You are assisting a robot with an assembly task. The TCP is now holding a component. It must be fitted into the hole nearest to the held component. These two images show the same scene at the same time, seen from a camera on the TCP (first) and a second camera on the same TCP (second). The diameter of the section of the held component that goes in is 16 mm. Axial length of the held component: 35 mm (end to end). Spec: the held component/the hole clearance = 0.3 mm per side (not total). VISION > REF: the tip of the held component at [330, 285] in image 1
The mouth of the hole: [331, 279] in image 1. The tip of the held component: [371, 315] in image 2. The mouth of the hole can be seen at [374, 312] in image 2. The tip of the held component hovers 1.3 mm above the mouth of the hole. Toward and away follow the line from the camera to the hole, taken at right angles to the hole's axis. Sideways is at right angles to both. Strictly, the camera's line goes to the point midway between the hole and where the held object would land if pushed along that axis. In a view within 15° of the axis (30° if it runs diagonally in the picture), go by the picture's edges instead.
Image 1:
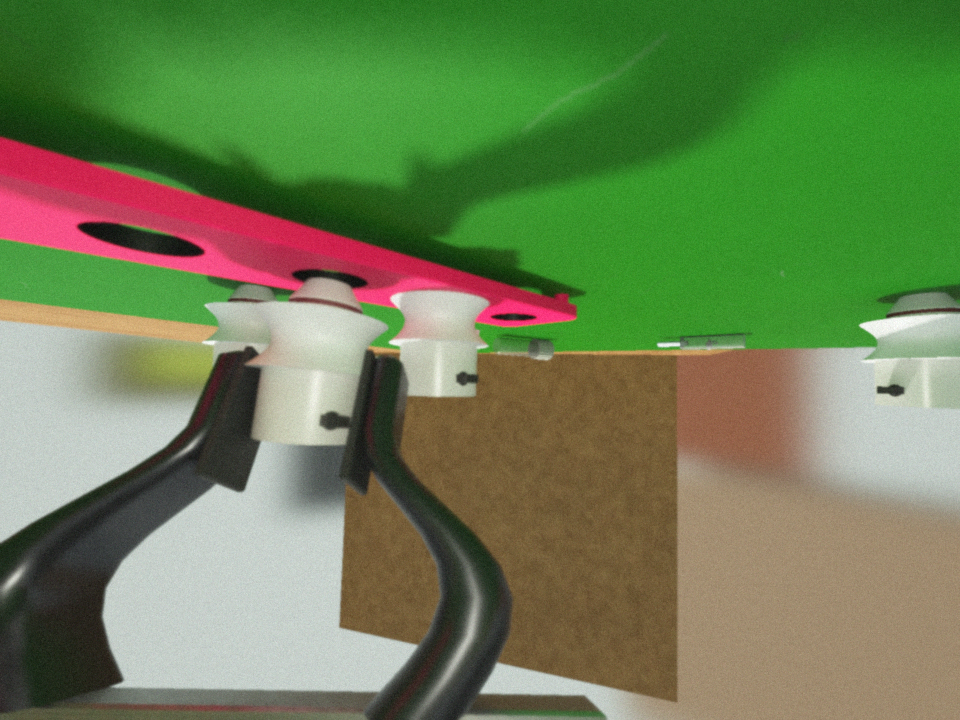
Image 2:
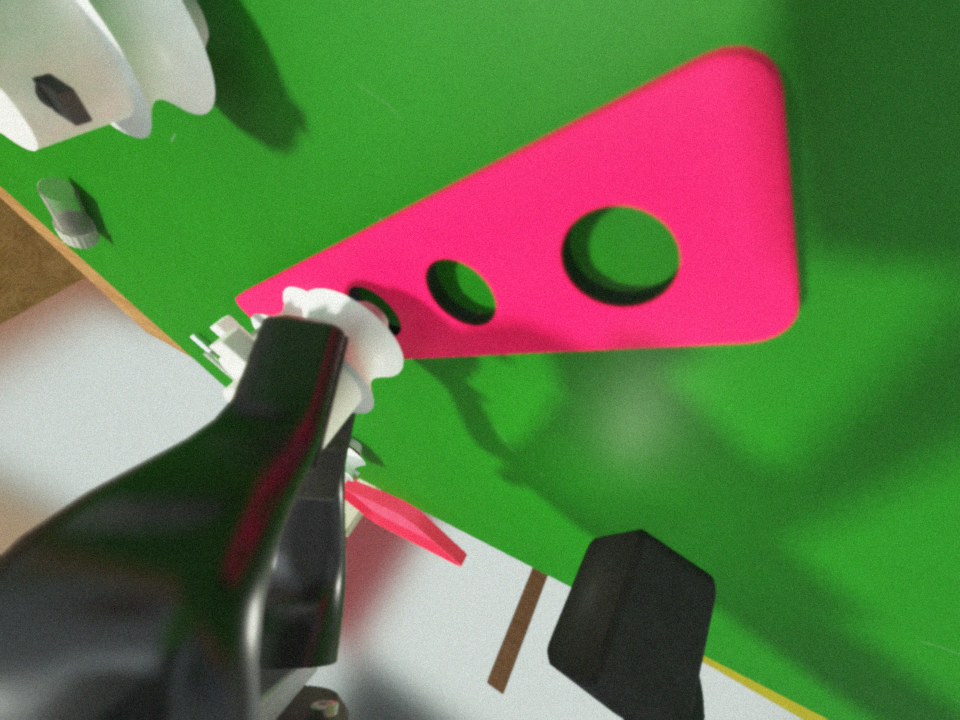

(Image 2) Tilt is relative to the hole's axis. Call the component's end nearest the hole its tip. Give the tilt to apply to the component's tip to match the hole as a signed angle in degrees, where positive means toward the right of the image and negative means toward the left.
+2°
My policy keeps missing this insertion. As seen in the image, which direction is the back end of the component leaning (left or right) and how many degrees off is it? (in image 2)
Right, 2 degrees
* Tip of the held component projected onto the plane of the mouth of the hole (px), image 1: [330, 279]
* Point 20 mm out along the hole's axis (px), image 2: [320, 366]
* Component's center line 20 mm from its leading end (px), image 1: [318, 370]
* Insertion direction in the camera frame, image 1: [0.03, -1.00, 0.06]
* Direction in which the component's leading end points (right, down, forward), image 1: [0.09, -0.99, 0.12]
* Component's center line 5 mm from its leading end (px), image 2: [360, 328]
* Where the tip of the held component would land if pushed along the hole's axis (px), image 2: [375, 312]
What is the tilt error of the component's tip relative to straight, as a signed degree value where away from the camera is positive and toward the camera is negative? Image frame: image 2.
+5°
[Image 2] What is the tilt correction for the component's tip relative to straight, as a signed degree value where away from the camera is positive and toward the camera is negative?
-5°
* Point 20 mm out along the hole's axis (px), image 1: [326, 365]
